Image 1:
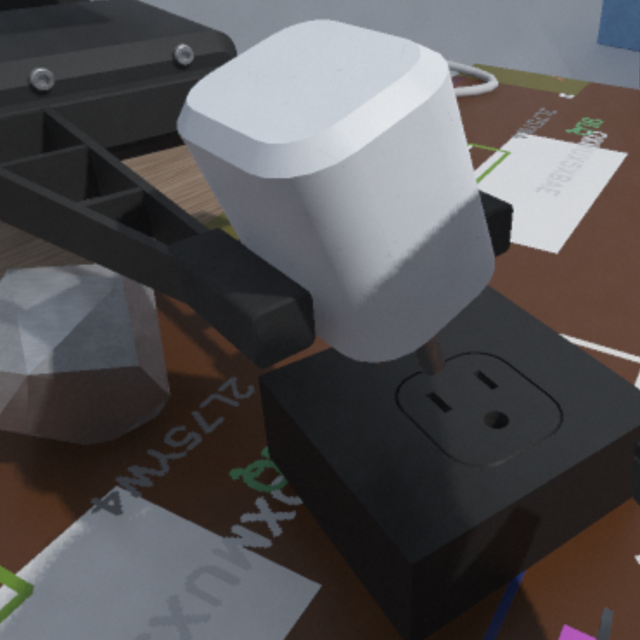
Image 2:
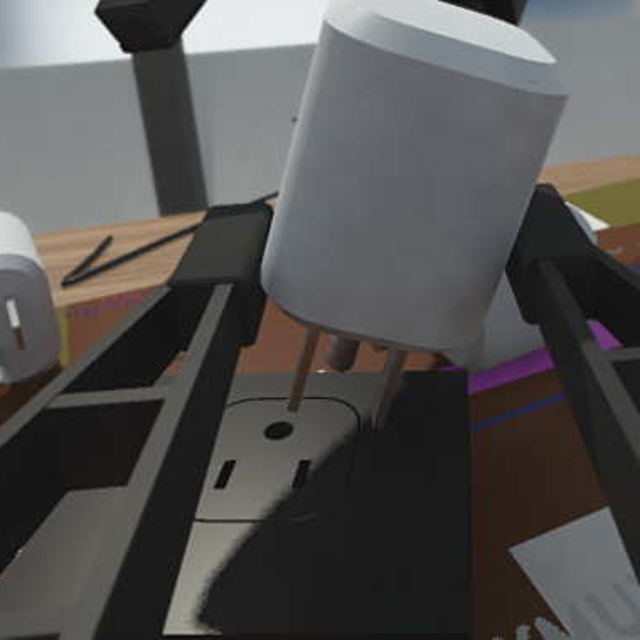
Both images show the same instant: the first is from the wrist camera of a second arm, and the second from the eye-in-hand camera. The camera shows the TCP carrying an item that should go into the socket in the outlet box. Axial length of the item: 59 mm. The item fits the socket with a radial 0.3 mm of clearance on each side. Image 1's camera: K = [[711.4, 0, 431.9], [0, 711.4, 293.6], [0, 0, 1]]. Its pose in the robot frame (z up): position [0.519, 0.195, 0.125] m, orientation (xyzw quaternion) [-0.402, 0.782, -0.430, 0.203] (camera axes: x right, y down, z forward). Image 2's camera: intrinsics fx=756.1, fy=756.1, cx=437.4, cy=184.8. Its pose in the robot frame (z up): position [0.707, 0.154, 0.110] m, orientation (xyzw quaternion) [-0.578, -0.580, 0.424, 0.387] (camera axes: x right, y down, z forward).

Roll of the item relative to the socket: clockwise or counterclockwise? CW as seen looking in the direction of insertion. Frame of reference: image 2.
Counterclockwise
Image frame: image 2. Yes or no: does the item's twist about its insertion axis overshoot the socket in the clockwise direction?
No
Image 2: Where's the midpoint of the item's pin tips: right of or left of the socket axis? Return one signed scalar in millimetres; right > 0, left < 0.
11.8
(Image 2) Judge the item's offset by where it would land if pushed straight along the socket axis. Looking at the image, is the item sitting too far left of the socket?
No
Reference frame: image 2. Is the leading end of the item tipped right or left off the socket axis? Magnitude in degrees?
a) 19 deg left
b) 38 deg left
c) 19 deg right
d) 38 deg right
a
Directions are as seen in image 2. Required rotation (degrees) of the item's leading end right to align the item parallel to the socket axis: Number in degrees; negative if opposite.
19
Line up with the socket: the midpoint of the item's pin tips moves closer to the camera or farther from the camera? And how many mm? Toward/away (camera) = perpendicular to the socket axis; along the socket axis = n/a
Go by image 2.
8.3 mm farther
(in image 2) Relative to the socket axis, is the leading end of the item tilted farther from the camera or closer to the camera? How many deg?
5 deg farther
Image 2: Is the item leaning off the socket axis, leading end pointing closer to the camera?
No
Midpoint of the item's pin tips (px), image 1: [412, 352]
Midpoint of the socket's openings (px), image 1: [478, 403]
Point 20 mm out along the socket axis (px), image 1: [484, 326]
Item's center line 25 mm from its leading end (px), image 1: [374, 258]
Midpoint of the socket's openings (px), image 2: [270, 452]
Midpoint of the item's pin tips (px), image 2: [337, 386]
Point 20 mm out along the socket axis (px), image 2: [256, 351]
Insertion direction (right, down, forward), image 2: [0.04, 0.94, 0.34]
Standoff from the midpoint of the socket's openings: 16.4 mm
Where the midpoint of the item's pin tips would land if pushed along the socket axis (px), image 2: [345, 471]
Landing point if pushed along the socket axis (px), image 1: [411, 416]
